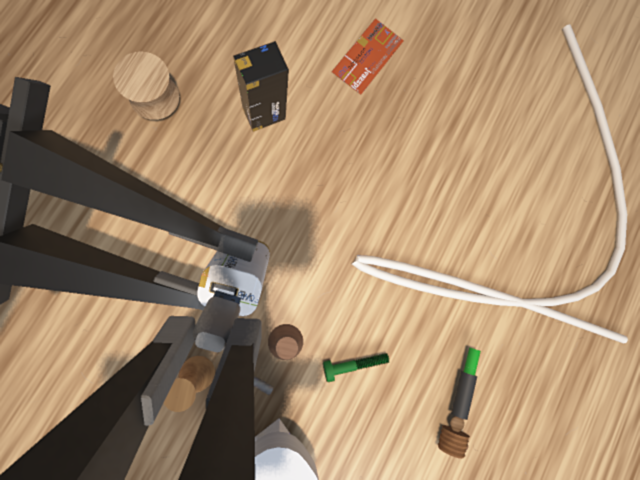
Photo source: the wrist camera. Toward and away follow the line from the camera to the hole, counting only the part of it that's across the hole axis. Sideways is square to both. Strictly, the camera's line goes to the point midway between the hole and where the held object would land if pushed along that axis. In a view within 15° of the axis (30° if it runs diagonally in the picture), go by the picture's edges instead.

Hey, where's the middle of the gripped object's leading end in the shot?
[227, 298]
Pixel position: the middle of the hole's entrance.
[223, 290]
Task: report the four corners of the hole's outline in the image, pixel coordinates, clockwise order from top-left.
[211, 282], [238, 288], [235, 298], [209, 291]
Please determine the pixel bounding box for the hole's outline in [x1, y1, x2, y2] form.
[209, 282, 238, 298]
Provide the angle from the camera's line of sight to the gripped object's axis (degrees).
23°
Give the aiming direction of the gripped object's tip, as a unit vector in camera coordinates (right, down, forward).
[-0.09, -0.23, 0.97]
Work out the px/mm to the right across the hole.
2.2
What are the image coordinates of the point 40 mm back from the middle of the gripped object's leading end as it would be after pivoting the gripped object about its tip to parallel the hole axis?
[206, 347]
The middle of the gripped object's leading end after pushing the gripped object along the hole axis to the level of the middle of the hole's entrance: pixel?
[229, 292]
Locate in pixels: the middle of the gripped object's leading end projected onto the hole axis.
[221, 295]
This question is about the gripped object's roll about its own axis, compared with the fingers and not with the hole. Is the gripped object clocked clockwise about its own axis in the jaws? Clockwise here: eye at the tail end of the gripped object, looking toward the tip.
Yes
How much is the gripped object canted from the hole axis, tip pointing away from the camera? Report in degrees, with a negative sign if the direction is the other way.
5
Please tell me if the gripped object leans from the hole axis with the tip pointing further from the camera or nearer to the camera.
Further
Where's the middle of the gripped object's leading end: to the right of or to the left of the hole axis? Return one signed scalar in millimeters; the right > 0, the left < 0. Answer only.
3
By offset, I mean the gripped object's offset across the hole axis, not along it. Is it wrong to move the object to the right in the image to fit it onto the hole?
Yes
